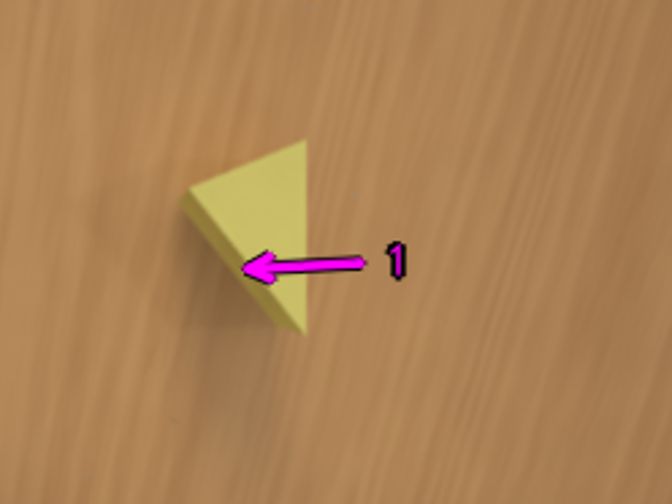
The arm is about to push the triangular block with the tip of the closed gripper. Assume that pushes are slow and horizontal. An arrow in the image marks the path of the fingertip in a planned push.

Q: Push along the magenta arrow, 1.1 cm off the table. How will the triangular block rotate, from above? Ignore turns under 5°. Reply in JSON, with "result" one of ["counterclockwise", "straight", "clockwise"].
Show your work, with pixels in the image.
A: The push goes from (360, 263) to (248, 269).
In the image, it goes mostly left.
The center of mass is at (254, 227). Projected to the push's height, it's at (249, 229).
The push's line passes below the center of mass.
Pushing left, below the center of mass, turns it clockwise.
Answer: {"result": "clockwise"}
